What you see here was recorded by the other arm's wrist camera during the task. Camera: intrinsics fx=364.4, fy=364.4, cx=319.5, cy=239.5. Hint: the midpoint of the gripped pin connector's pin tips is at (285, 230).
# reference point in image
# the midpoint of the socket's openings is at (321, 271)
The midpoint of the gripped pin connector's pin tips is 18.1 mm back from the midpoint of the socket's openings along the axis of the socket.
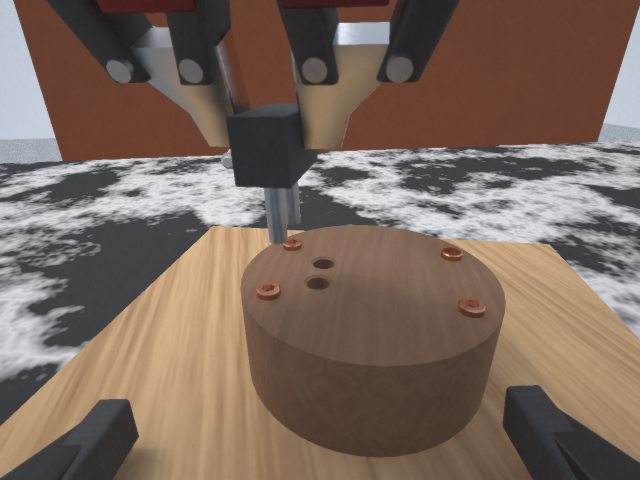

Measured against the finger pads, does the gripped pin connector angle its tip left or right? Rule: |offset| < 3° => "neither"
neither

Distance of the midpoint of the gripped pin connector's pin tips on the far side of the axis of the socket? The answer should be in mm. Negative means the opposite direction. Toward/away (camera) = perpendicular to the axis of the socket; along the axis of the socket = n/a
-8.5

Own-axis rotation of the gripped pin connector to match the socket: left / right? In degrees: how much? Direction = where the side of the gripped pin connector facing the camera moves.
Right, 4°

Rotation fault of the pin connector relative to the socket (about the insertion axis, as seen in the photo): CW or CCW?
CW

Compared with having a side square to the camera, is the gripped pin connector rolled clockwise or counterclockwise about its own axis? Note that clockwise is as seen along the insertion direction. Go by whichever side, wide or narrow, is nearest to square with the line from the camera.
Clockwise

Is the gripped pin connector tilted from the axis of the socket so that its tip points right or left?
Right

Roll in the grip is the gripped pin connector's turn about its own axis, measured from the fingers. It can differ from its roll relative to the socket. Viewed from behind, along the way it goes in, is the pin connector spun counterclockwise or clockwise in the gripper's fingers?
clockwise

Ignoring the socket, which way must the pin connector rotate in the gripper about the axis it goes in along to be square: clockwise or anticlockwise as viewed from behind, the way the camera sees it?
anticlockwise

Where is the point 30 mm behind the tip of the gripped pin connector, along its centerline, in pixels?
(275, 113)

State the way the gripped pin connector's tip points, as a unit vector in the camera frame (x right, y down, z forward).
[0.04, 0.90, 0.44]

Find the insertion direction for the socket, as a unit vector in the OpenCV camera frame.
[0.01, 0.90, 0.43]

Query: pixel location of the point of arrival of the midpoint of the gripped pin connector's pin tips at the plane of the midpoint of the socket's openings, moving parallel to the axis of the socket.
(288, 287)
